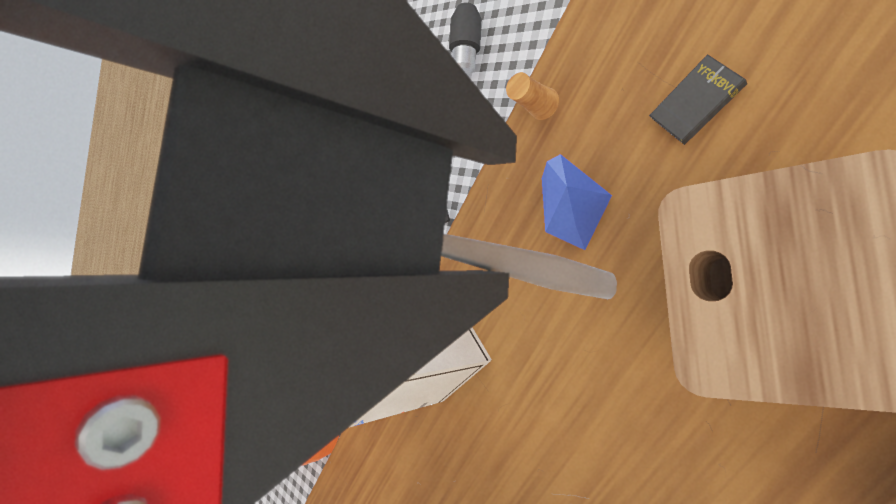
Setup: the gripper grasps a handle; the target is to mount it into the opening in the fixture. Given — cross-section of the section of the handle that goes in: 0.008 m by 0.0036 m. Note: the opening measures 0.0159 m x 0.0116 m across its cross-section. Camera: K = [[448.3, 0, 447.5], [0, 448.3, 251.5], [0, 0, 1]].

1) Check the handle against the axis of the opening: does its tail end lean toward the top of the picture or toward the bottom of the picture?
up
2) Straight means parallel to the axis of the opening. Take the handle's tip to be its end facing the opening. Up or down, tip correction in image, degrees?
Up 4°
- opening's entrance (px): [710, 275]
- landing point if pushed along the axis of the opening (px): [637, 287]
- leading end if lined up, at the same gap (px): [693, 272]
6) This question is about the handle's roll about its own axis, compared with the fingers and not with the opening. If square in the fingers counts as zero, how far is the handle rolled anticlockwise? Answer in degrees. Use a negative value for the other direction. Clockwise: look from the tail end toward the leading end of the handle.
1
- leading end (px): [612, 286]
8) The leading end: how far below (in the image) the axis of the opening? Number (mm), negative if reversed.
3
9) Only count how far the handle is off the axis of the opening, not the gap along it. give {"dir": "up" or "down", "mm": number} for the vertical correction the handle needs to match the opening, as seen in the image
{"dir": "up", "mm": 3}
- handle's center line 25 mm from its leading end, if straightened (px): [578, 285]
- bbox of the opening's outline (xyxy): [688, 250, 732, 301]
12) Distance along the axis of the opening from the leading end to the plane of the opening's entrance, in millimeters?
Hard to tell from nearly end-on: roughly 19 to 36 mm. A look from the side would settle it.
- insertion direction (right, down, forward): [0.64, 0.08, 0.76]
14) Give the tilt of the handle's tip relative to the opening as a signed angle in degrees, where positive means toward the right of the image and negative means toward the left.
-2°
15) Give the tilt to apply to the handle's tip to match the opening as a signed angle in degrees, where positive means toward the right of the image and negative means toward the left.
+2°
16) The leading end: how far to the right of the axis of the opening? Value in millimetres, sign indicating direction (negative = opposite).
-22
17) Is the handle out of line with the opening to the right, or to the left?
left
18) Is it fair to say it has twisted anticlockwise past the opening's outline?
No
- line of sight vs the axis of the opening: 10°
